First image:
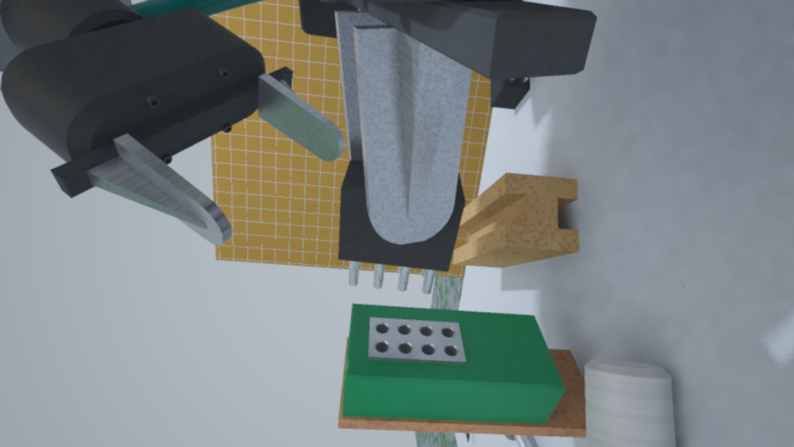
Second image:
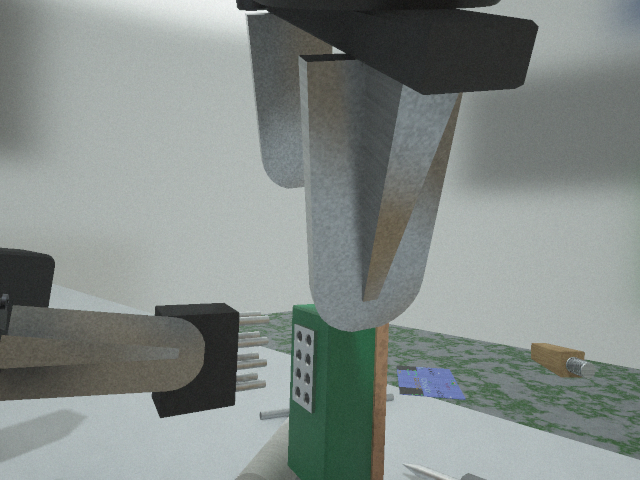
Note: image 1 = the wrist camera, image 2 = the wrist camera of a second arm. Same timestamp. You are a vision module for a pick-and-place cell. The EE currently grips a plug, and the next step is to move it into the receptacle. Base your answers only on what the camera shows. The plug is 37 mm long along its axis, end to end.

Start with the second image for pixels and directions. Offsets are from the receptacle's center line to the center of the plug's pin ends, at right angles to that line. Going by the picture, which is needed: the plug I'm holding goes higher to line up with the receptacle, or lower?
lower
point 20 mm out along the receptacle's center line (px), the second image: (257, 372)
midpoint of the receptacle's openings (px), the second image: (302, 366)
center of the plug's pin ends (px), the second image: (262, 348)
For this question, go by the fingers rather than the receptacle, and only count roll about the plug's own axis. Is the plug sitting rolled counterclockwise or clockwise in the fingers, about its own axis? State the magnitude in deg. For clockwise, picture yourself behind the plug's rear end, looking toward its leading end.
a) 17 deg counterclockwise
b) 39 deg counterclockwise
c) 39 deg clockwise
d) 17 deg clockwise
d
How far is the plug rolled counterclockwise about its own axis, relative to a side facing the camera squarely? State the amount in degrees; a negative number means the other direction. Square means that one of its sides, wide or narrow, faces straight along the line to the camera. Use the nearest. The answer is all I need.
-19
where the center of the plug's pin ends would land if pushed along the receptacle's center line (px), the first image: (384, 322)
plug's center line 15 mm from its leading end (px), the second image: (223, 352)
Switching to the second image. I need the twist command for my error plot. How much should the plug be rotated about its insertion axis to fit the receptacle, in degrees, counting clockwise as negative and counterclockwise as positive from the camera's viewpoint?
3°
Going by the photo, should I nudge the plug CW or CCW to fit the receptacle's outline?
Nudge it 3° CCW.
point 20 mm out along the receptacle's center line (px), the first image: (424, 297)
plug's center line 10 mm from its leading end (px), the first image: (393, 255)
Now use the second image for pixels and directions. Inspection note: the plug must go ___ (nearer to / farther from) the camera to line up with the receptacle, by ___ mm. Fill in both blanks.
Farther from, 9.6 mm
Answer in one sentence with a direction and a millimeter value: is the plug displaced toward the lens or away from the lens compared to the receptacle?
It is displaced 9.6 mm toward the lens.
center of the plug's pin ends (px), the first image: (390, 278)
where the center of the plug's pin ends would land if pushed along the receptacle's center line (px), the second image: (311, 343)
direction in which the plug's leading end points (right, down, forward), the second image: [0.86, 0.02, 0.51]
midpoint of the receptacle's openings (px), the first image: (416, 338)
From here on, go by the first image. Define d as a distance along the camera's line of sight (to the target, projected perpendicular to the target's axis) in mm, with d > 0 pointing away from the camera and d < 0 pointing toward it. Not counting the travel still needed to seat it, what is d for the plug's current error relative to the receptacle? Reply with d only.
4.7
